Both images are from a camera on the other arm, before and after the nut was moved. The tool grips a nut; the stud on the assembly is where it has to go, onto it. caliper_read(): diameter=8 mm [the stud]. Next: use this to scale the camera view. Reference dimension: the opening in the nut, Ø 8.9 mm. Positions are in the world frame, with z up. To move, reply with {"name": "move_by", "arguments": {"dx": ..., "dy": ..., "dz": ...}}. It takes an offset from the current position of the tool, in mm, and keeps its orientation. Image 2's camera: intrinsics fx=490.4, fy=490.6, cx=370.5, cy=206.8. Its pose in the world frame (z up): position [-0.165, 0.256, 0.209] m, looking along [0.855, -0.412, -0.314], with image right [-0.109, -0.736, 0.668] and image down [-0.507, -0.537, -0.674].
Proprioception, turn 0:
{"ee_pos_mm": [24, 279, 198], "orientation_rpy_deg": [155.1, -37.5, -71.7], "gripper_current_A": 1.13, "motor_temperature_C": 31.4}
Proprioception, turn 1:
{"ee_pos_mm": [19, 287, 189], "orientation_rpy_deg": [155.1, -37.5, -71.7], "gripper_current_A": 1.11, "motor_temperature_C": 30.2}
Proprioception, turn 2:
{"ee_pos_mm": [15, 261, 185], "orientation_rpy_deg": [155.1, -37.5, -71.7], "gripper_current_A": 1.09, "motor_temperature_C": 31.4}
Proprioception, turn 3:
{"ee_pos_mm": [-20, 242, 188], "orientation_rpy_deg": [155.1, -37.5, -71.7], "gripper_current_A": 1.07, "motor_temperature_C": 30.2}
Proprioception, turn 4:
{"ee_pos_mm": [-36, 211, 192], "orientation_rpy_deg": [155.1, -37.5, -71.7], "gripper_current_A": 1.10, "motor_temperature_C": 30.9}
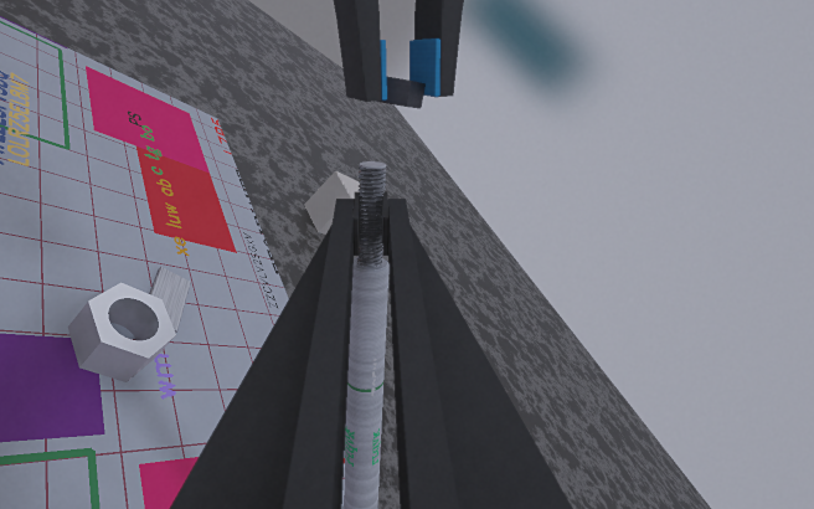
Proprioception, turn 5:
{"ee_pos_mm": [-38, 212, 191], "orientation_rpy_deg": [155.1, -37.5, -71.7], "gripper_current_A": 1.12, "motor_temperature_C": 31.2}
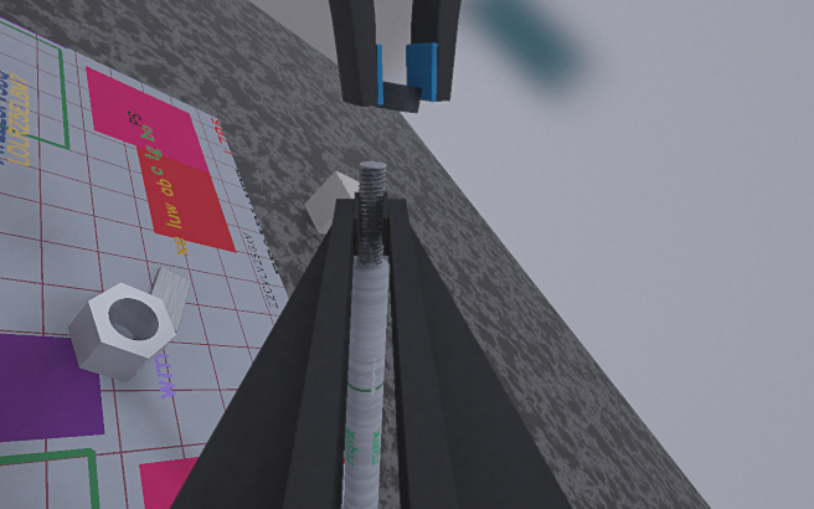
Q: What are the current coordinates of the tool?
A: [-38, 212, 191]

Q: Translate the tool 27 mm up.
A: {"name": "move_by", "arguments": {"dx": 0, "dy": 0, "dz": 27}}
